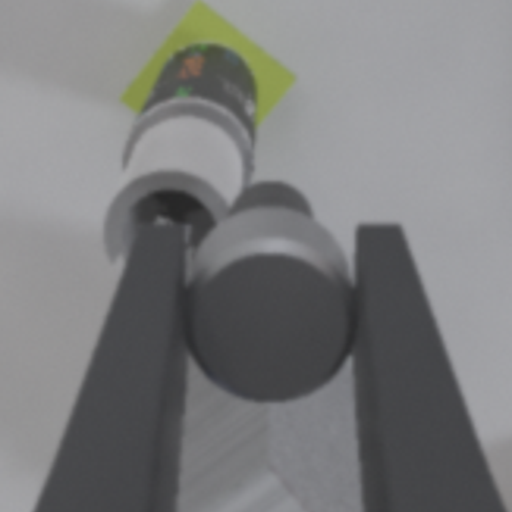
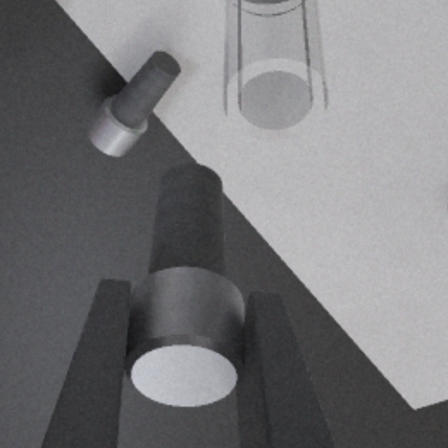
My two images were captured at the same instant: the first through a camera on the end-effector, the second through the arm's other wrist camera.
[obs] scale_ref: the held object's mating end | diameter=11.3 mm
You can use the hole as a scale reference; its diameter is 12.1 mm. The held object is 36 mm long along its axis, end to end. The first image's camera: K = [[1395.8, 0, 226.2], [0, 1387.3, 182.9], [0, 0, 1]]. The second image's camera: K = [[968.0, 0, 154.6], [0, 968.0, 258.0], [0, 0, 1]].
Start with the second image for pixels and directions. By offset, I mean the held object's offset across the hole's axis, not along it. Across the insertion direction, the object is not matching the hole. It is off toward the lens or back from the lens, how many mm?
Back from the lens, 4.1 mm.
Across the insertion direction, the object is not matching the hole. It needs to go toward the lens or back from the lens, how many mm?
Toward the lens, 4.1 mm.
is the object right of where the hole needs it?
no
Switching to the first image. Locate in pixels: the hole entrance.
(169, 234)
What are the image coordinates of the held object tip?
(270, 222)
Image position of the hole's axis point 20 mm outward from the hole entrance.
(157, 282)
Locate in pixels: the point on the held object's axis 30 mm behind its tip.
(270, 304)
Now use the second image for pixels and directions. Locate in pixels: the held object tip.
(190, 186)
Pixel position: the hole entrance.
(275, 101)
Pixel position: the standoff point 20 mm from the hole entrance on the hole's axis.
(279, 186)
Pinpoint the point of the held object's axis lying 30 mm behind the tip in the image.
(185, 340)
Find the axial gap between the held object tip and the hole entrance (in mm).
15.5 mm
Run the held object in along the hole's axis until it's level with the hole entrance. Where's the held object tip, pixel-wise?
(193, 121)
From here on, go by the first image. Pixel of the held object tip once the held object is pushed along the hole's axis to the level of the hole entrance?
(270, 190)
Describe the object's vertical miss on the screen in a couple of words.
Too far up
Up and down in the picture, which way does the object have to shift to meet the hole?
Down
